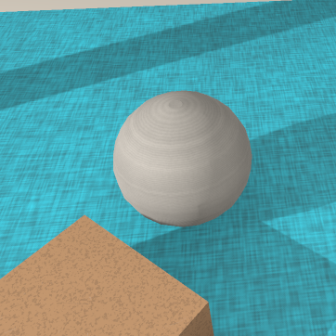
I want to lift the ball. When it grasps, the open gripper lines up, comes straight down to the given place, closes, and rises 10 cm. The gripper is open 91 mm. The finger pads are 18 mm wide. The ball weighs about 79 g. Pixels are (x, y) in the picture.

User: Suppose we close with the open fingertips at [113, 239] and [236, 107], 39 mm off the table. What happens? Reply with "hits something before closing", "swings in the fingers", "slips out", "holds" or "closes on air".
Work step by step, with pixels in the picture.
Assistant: Way in: clear.
The fingers overlap it by 24 mm from their tips.
Width at the pads: 59 mm
Once gripped, the pads press on it about 10° from head-on.
Weight: about 79 g
Center of mass: [184, 158], 7 mm horizontally from the middle of where it's gripped
The pads can hold that.
Answer: holds
